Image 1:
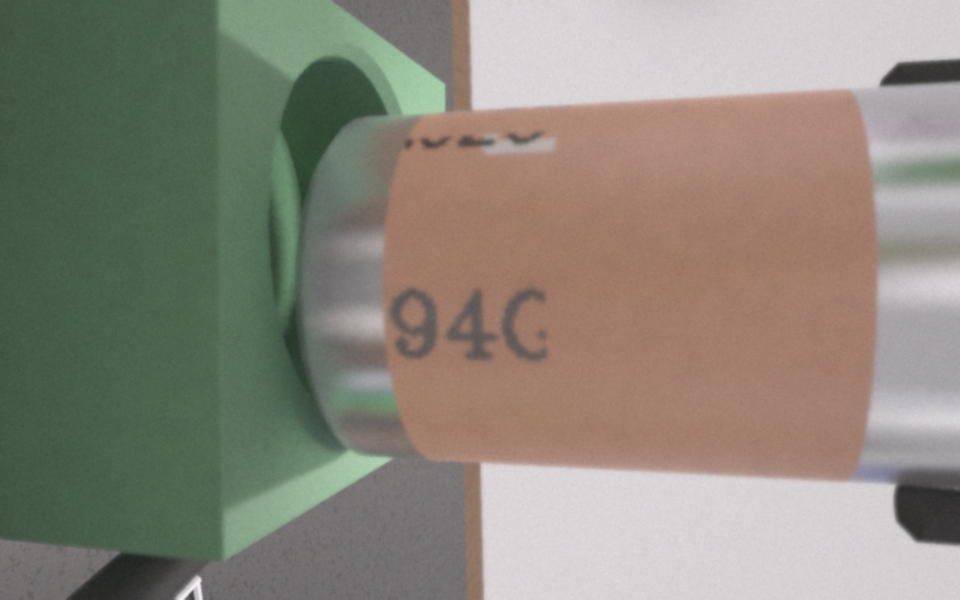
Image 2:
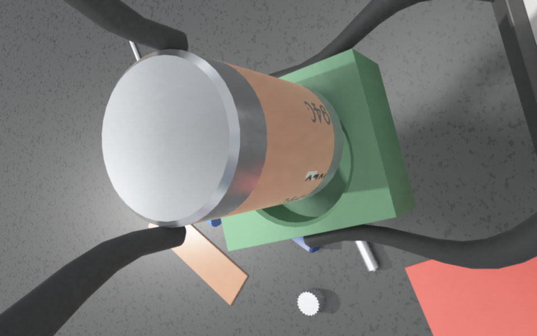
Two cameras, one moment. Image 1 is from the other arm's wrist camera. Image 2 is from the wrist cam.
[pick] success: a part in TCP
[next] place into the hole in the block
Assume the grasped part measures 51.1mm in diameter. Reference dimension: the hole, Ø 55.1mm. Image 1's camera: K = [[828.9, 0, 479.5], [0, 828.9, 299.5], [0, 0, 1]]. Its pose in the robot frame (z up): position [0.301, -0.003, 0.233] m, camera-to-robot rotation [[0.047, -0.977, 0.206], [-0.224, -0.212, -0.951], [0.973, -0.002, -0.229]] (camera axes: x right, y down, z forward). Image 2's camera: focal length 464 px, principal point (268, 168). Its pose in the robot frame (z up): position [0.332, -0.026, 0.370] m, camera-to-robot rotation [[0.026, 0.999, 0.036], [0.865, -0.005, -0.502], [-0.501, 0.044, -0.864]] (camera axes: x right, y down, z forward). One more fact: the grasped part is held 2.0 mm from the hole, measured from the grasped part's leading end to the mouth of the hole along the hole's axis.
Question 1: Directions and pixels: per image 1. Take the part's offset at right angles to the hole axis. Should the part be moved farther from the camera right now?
Yes

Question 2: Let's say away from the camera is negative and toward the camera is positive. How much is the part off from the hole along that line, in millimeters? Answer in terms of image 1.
+3.0 mm

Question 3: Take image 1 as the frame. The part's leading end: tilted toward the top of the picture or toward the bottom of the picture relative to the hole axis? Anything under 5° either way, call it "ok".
ok

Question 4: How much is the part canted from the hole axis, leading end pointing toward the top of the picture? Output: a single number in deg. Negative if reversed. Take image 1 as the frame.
0
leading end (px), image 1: (366, 287)
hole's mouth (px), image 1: (361, 236)
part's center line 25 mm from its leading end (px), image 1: (526, 287)
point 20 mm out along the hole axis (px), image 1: (484, 234)
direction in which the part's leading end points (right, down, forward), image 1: [-0.97, 0.00, 0.26]
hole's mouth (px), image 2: (290, 161)
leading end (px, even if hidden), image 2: (289, 142)
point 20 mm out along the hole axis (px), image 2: (269, 162)
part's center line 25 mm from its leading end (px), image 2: (262, 141)
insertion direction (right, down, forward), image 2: [0.48, -0.03, 0.88]
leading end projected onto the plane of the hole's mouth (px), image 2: (291, 142)
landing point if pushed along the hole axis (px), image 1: (354, 287)
